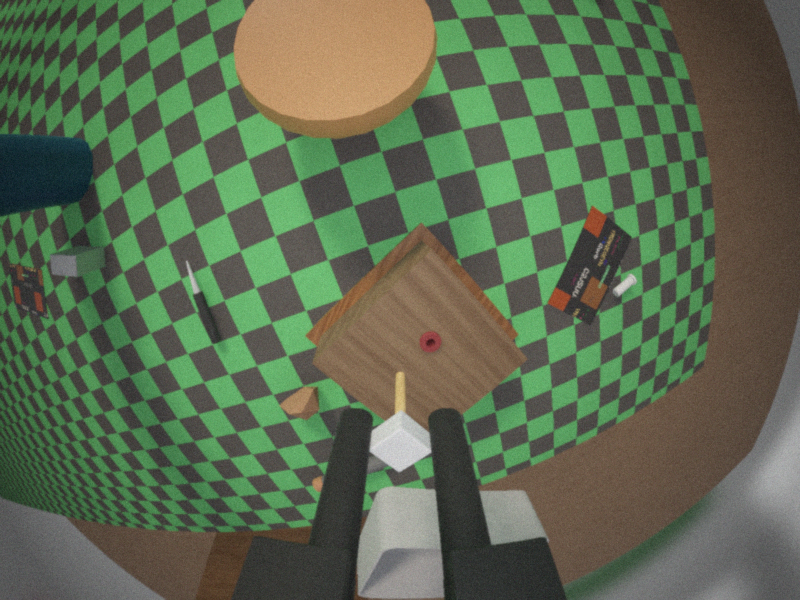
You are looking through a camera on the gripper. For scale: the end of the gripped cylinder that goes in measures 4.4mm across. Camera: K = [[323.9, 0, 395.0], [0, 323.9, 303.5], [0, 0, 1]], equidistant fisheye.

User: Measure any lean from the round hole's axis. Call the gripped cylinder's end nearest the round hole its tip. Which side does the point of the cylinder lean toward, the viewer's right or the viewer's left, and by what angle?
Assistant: The viewer's right, 5°
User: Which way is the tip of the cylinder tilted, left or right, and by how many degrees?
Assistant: Right, 5 degrees
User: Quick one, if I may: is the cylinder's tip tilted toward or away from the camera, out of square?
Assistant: Away
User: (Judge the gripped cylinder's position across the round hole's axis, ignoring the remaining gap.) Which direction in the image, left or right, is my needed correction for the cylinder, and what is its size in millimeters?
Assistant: Right, 20.1 mm
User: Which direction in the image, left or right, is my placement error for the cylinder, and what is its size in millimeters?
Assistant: Left, 20.1 mm
